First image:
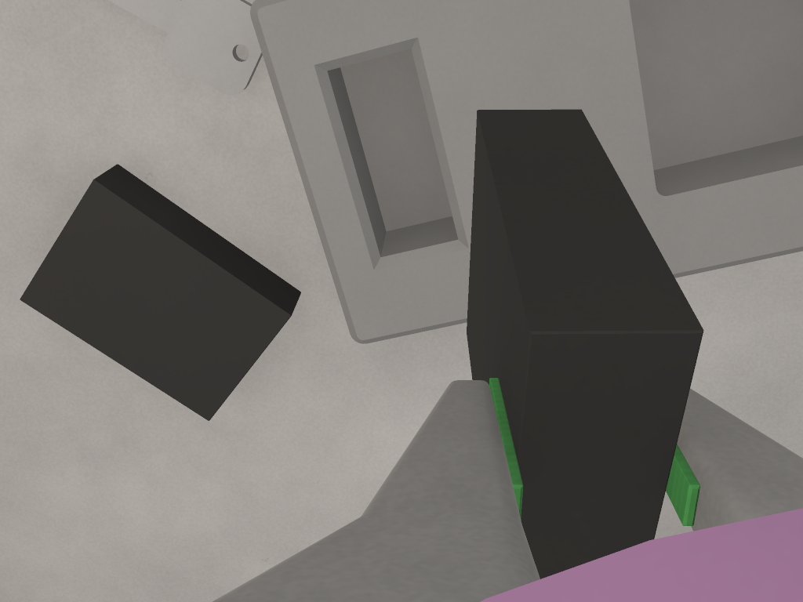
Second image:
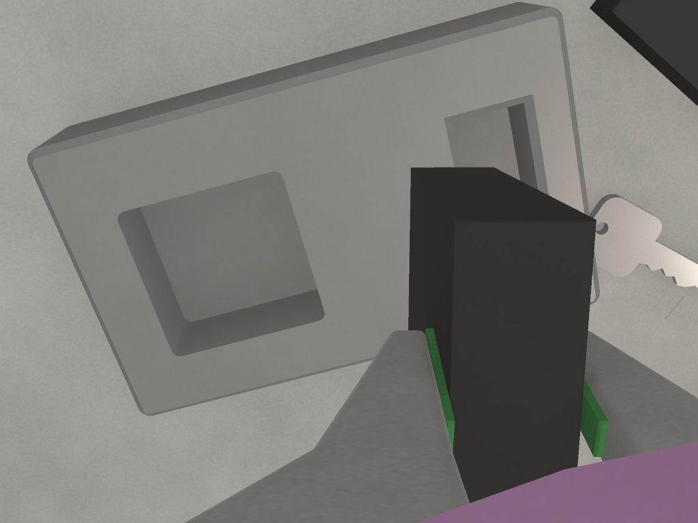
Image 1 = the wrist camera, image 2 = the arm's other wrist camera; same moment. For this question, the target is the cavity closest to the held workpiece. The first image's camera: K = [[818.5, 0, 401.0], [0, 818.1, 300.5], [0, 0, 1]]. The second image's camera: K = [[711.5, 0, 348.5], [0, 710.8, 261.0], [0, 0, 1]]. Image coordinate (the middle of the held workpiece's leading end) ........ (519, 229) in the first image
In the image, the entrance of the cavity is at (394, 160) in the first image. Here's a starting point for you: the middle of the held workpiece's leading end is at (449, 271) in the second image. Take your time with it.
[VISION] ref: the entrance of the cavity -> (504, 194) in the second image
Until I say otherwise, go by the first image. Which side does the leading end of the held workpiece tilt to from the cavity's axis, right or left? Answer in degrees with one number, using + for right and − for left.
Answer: -3

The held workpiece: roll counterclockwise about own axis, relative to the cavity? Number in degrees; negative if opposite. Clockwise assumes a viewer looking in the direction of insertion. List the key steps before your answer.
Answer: Across its leading end, its midline runs from (471, 229) to (567, 229)
Matched to the cavity, that would run from (472, 240) to (566, 218)
So it's rolled about 15° clockwise
Answer: -15

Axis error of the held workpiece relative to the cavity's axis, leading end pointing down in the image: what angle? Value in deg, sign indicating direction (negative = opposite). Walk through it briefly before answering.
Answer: Leading end at (519, 229)
50 mm back along its center line: (575, 441)
If it were straight, that would be at (556, 379)
The difference has a component of 65.1 px down in the image
At about 8.05 px/mm, that's 65.1 / 8.05 = 8.1 mm
Its rear end leans asin(8.1 / 50) = 9° that way, so its leading end points up in the image
Answer: -9

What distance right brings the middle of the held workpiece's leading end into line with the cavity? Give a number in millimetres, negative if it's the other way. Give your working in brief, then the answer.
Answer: Leading end at (519, 229), cavity at (394, 160)
Gap along the axis ≈ 47.4 mm
Pushed straight in, it lands at (501, 159)
Its miss has a component of 106.9 px right
Scale that way ≈ 4.65 px/mm
Offset = 106.9 / 4.65 = 23.0 mm
Answer: -23.0
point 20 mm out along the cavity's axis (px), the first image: (388, 185)
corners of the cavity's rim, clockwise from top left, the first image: (325, 72), (410, 49), (458, 242), (380, 260)
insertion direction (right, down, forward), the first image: [0.05, -0.40, 0.92]
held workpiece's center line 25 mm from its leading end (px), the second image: (469, 308)
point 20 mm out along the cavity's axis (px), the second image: (526, 220)
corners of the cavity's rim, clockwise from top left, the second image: (453, 123), (526, 104), (551, 260), (484, 277)
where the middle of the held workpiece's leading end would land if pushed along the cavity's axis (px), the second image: (415, 197)
